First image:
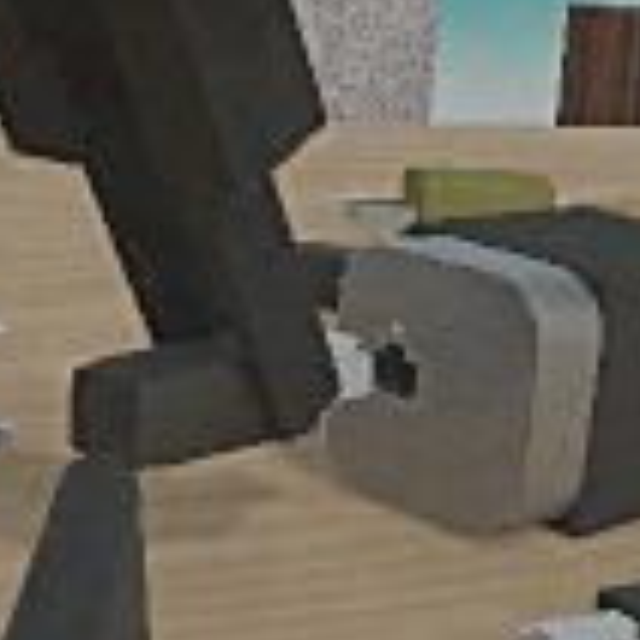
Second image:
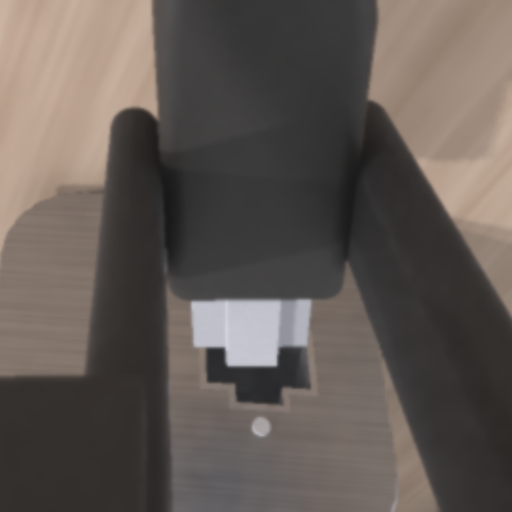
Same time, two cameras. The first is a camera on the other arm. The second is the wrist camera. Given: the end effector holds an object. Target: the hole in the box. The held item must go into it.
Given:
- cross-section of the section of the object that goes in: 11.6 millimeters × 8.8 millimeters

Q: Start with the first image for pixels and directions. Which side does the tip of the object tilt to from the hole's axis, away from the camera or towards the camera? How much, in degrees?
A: Away, 4 degrees
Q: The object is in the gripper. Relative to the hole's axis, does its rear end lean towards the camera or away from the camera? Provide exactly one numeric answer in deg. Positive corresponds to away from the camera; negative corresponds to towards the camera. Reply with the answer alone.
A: -4
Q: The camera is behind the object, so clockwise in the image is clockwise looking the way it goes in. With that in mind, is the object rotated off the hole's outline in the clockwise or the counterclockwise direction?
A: It's rotated off in the counterclockwise direction.
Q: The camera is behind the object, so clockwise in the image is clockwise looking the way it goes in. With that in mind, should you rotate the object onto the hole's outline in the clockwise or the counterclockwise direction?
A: Rotate it in the clockwise direction.
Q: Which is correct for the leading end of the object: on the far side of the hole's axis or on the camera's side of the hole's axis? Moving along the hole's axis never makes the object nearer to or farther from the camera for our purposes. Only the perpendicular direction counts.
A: Camera's side
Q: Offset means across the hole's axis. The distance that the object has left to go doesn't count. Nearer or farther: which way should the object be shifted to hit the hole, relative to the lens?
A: Farther
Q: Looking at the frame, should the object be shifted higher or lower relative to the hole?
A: Lower
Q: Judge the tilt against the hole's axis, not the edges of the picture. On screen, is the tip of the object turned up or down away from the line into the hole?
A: up
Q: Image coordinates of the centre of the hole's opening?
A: (391, 374)
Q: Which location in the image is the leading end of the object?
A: (345, 366)
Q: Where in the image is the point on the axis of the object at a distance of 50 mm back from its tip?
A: (132, 411)
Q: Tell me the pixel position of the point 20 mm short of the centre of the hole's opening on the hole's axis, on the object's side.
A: (310, 389)
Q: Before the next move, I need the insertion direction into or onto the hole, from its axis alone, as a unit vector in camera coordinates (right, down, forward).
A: [0.79, -0.08, 0.61]
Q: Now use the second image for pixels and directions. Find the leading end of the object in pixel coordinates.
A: (247, 319)
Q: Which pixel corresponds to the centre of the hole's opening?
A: (256, 358)
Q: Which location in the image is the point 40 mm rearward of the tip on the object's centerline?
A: (254, 62)
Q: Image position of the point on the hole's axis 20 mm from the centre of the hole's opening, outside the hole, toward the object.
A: (276, 263)
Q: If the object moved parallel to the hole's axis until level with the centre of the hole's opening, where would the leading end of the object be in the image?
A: (234, 388)
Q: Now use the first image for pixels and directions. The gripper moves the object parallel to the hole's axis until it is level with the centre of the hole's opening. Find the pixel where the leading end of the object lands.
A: (405, 356)
